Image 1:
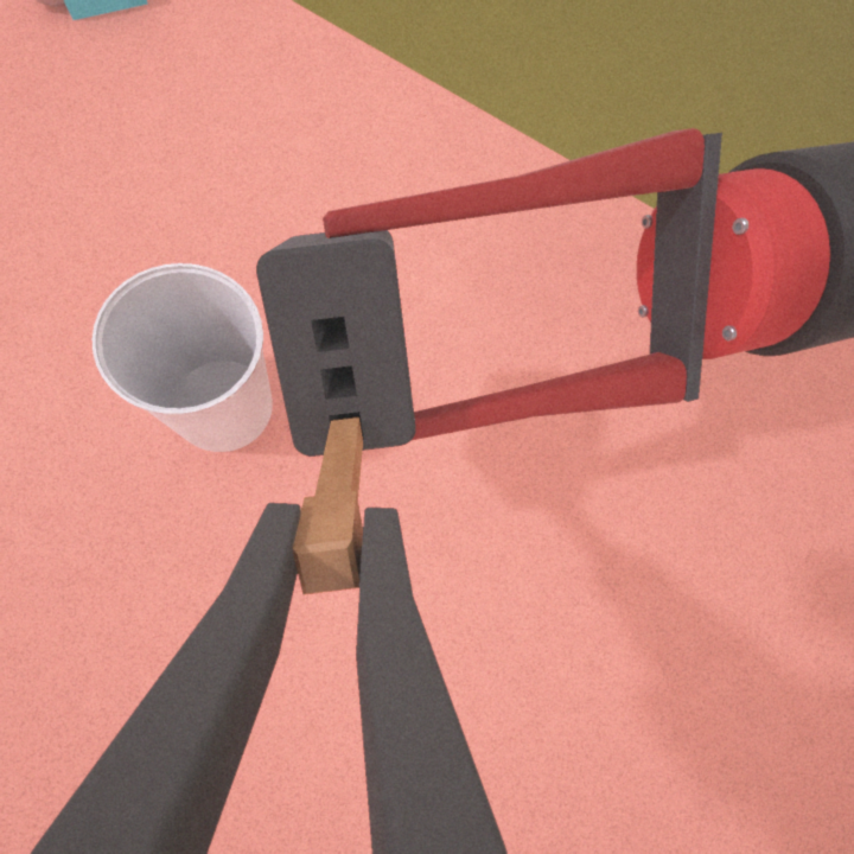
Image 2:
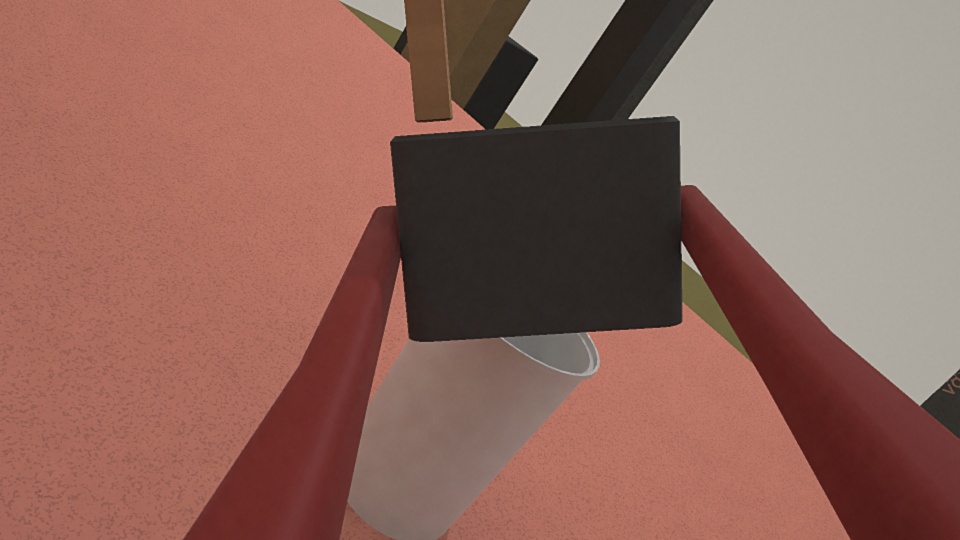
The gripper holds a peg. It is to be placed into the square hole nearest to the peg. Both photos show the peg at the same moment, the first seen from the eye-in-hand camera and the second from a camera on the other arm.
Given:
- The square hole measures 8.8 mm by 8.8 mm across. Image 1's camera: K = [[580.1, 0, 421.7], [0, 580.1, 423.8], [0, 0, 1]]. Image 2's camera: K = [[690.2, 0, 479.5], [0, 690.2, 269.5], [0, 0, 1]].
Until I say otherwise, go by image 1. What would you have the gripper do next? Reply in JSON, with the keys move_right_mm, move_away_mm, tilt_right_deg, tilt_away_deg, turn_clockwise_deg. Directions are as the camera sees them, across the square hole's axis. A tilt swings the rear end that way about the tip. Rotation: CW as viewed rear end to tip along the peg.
{"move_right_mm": -0.4, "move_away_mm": 0.1, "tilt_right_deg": 0, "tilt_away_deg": 0, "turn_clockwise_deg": 0}
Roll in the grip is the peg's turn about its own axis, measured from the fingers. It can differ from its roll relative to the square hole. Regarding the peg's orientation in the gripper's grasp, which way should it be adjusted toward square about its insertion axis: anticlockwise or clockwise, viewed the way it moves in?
Clockwise
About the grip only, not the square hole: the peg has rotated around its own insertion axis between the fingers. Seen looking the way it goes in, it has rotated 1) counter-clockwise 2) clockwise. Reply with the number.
1
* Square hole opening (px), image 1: [346, 427]
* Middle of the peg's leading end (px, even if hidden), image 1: [347, 431]
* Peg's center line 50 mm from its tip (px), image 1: [332, 532]
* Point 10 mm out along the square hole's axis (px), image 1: [344, 442]
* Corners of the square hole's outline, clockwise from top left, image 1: [328, 415], [359, 411], [364, 440], [333, 443]
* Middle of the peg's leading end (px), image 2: [434, 121]
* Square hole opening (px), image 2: [435, 133]
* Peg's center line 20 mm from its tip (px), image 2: [426, 26]
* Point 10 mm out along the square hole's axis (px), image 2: [431, 86]
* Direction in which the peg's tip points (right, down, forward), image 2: [0.07, 0.98, 0.20]
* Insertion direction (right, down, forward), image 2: [0.07, 0.98, 0.20]
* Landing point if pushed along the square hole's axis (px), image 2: [435, 133]
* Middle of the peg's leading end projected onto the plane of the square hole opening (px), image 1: [347, 427]
